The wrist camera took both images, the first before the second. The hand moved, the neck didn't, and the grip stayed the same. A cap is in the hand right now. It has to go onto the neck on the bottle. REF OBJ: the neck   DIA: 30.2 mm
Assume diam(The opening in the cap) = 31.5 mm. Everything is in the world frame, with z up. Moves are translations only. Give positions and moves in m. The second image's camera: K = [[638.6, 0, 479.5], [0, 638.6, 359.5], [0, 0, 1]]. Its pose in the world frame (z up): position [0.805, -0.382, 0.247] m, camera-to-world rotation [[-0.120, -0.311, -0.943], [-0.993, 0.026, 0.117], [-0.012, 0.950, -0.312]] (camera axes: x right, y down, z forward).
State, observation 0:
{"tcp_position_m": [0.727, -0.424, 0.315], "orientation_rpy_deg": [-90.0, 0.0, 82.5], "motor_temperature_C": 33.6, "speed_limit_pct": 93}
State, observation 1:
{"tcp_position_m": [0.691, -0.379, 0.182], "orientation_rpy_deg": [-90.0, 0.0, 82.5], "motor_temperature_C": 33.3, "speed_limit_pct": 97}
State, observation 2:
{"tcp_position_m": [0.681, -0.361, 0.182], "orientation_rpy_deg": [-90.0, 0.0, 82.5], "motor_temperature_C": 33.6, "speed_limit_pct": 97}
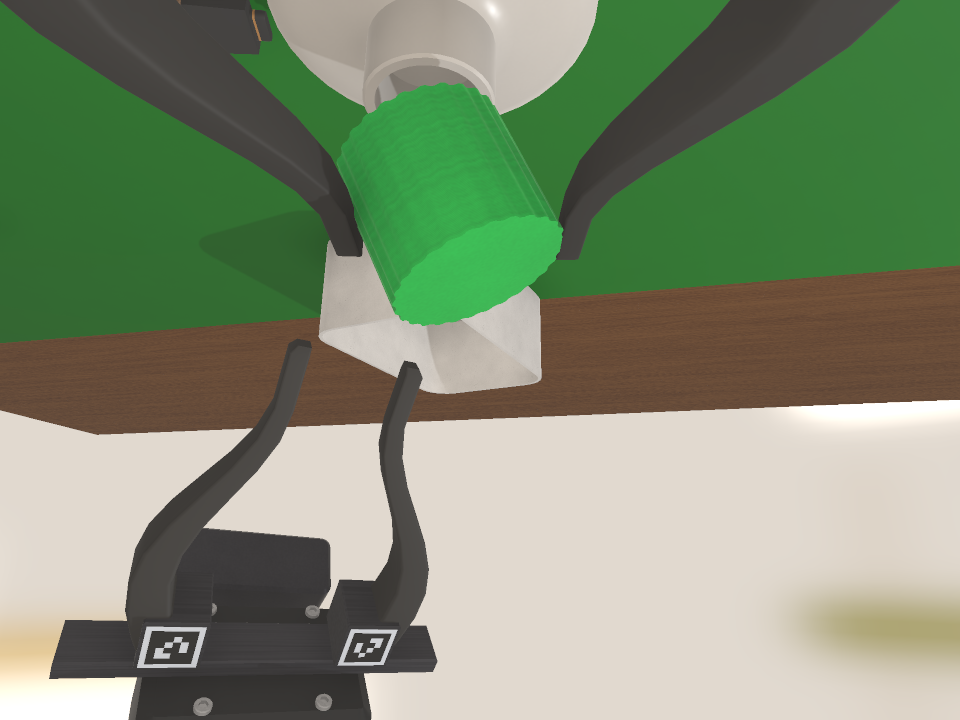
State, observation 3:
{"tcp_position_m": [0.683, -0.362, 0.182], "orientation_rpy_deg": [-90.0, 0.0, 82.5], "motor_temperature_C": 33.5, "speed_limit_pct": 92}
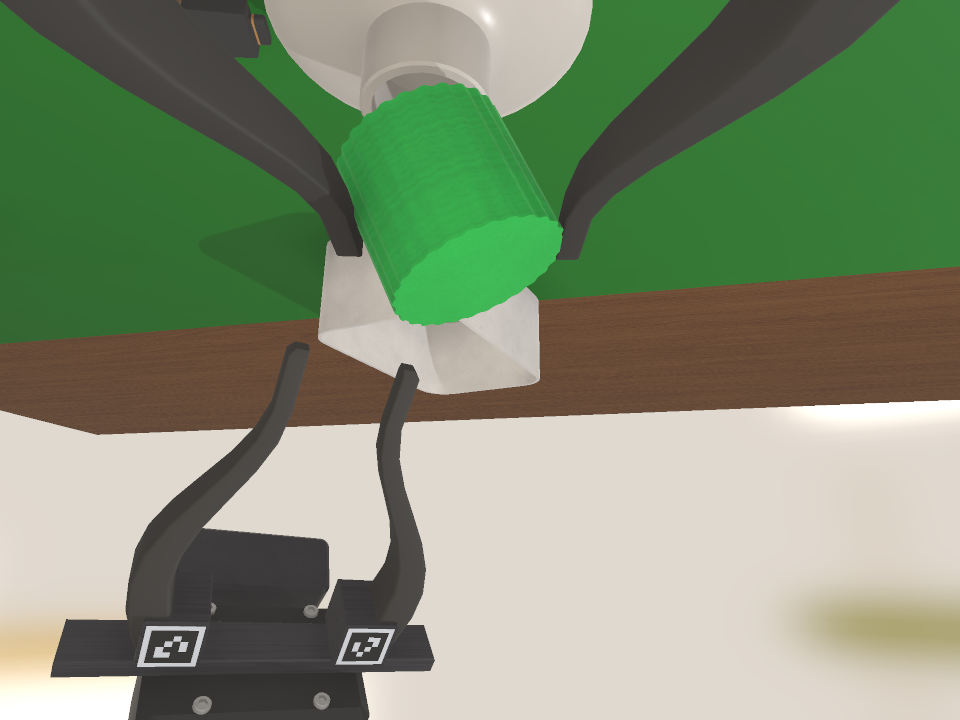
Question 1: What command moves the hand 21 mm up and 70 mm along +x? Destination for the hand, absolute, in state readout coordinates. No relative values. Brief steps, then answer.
Now at [0.683, -0.362, 0.182]
Move by [0.070, 0.000, 0.021]
x: 0.683 + 0.070 = 0.753
y: -0.362 + 0.000 = -0.362
z: 0.182 + 0.021 = 0.203
Answer: [0.753, -0.362, 0.203]
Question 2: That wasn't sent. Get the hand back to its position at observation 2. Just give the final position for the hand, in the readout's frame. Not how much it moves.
[0.681, -0.361, 0.182]
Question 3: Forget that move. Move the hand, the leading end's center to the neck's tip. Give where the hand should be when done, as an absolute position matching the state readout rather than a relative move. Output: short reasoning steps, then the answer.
Now at [0.683, -0.362, 0.182]
Move by [-0.007, 0.001, -0.016]
x: 0.683 - 0.007 = 0.676
y: -0.362 + 0.001 = -0.361
z: 0.182 - 0.016 = 0.166
Answer: [0.676, -0.361, 0.166]
